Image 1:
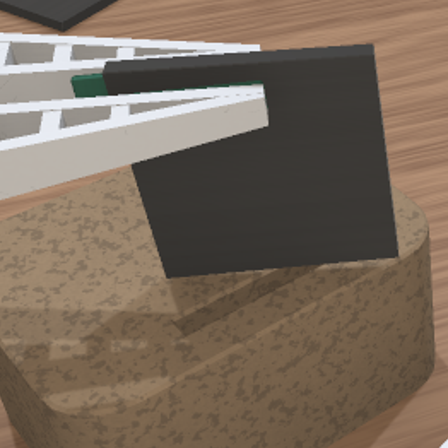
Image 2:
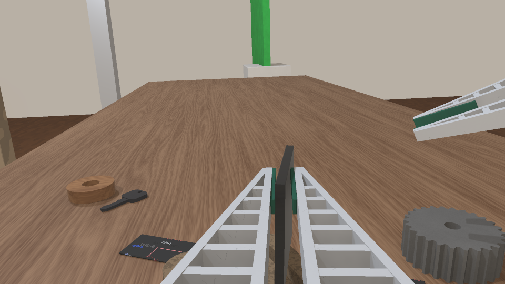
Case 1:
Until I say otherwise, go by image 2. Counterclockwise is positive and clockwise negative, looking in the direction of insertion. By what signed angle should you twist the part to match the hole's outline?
+35°
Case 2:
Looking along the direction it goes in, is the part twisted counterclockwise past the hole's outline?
No.
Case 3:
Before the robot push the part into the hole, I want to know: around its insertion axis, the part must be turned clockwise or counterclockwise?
Counterclockwise
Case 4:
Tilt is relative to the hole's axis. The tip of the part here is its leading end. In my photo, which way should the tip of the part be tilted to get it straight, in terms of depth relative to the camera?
Toward the camera
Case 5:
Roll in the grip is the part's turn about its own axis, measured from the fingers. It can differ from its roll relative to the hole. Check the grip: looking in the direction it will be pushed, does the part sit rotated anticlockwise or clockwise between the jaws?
It sits rotated clockwise between the jaws.
